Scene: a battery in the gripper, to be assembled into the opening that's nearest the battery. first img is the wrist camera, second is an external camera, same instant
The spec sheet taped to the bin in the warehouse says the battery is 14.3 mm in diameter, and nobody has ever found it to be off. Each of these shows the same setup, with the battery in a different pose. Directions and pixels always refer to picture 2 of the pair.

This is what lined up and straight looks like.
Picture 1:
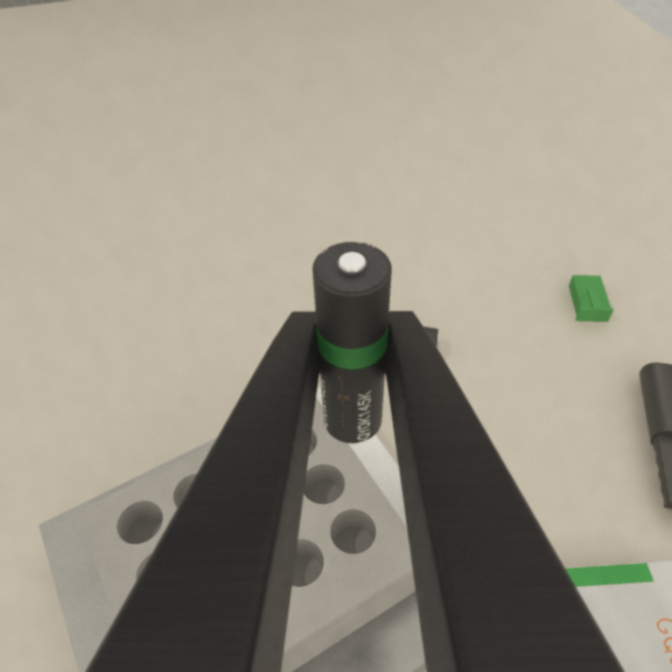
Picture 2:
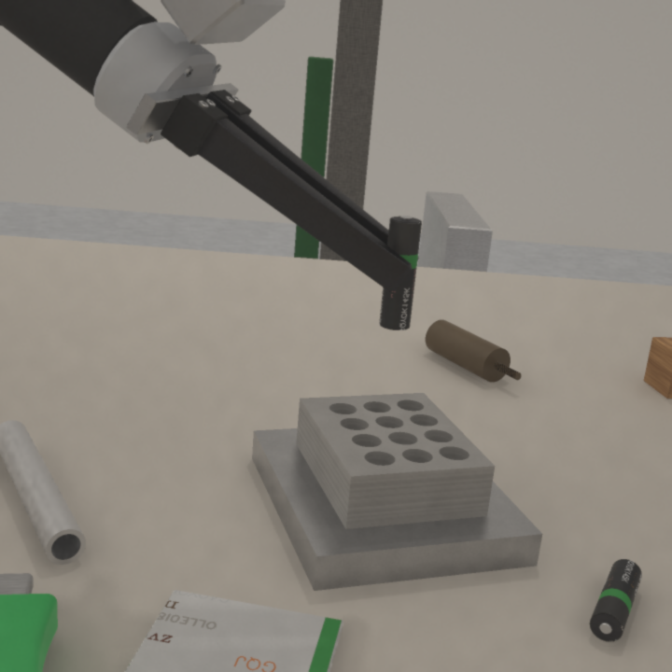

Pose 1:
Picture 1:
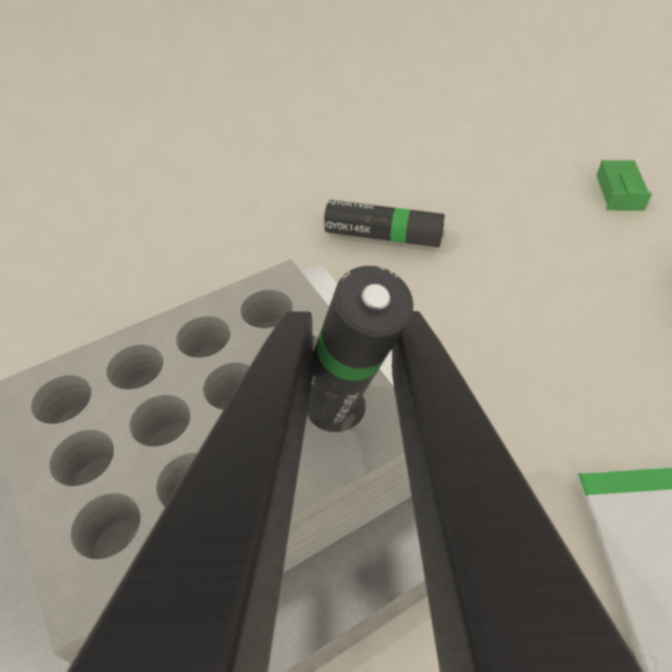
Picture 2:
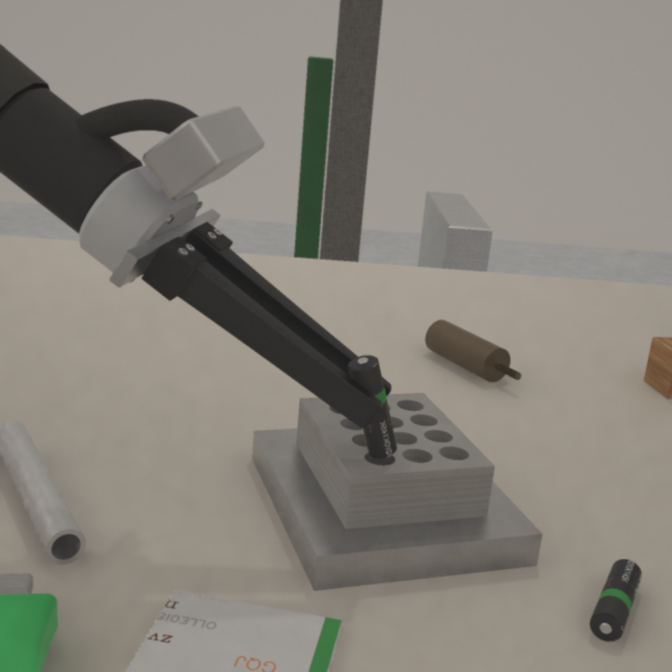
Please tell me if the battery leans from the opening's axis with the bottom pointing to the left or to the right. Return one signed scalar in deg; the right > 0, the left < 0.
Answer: 15.6
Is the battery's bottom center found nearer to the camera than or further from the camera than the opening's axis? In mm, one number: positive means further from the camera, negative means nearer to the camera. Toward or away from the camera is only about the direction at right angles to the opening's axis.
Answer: 1.7
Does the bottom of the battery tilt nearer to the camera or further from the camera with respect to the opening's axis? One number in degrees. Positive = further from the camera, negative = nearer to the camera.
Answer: 10.3
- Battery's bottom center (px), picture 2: (382, 450)
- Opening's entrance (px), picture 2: (379, 458)
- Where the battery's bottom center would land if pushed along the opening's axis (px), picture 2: (382, 456)
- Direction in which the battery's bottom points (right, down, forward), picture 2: [0.20, 0.87, 0.45]
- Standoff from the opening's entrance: 3.6 mm

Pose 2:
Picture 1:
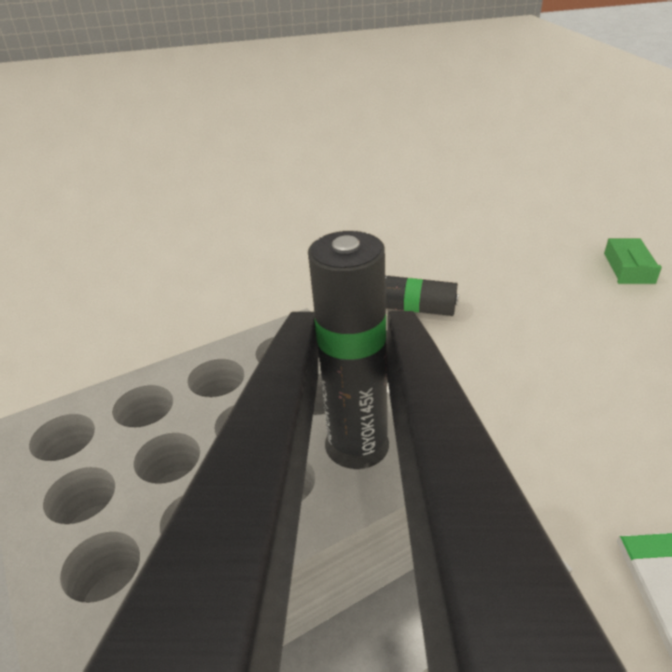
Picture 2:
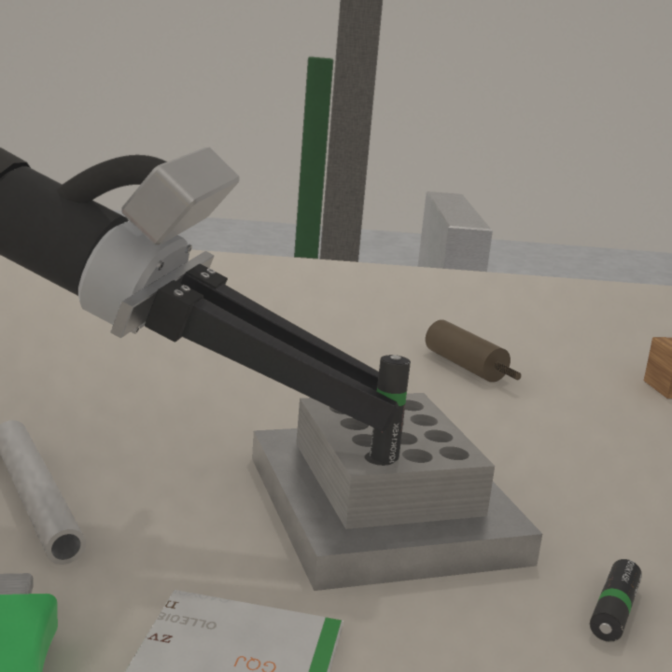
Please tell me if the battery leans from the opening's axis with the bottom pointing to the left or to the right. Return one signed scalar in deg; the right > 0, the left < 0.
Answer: -0.2
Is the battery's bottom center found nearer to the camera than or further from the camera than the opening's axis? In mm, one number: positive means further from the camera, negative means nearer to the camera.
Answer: -0.5
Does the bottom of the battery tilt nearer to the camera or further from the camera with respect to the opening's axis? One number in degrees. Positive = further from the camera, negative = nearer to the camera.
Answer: -1.8
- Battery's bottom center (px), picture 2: (384, 456)
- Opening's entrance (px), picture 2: (379, 458)
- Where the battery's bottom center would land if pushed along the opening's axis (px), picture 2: (384, 459)
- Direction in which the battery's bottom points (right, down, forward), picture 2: [-0.09, 0.95, 0.30]
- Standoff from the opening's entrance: 1.3 mm

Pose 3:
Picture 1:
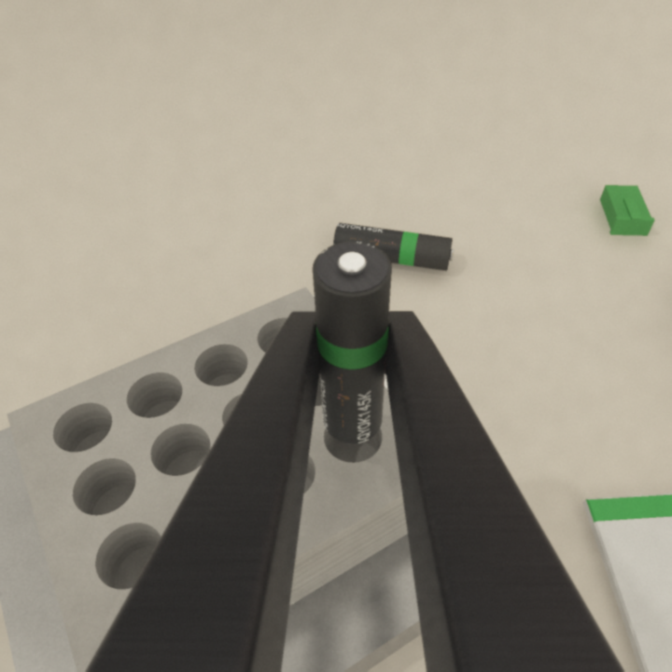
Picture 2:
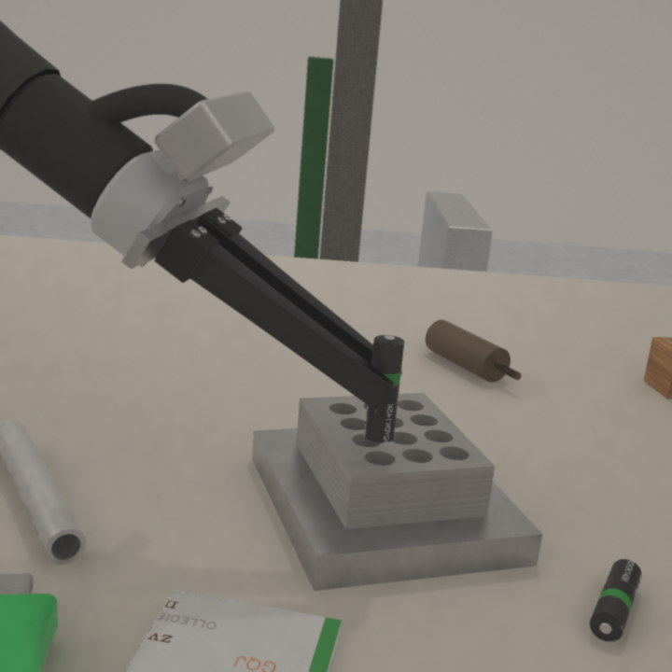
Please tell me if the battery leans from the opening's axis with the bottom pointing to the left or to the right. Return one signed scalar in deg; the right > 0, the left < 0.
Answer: 0.0
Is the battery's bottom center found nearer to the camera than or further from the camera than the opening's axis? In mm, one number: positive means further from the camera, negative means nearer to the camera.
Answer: 0.3
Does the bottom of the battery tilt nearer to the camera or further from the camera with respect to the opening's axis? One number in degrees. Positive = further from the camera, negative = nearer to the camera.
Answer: 0.0
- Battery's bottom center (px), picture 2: (378, 437)
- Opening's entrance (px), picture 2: (379, 458)
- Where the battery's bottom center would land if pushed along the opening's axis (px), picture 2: (376, 457)
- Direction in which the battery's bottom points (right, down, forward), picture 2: [-0.08, 0.94, 0.33]
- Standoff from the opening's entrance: 11.0 mm
